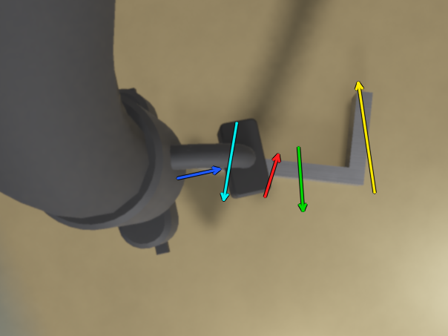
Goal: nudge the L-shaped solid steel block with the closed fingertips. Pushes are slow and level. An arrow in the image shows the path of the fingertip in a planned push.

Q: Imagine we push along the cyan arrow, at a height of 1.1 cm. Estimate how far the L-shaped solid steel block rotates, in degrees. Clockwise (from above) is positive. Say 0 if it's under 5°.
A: -25
